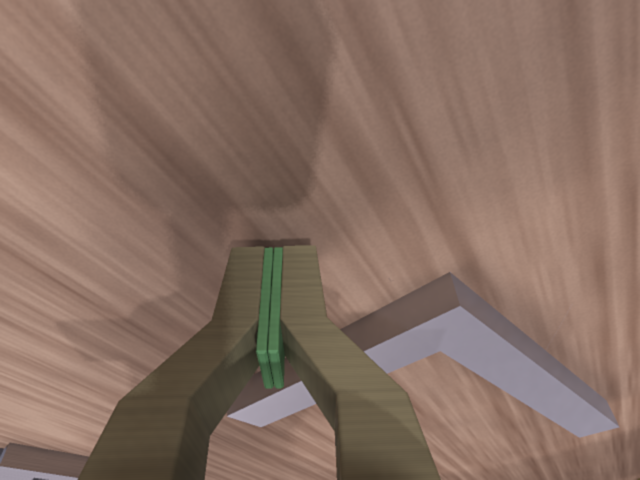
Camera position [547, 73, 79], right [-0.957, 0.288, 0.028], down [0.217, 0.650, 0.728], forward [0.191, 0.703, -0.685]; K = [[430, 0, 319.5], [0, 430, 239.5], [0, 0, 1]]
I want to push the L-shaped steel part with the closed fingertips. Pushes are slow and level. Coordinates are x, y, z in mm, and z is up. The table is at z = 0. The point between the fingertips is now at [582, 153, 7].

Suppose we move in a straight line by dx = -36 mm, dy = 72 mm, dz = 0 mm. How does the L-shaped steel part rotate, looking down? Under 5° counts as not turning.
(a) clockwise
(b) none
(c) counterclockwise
b
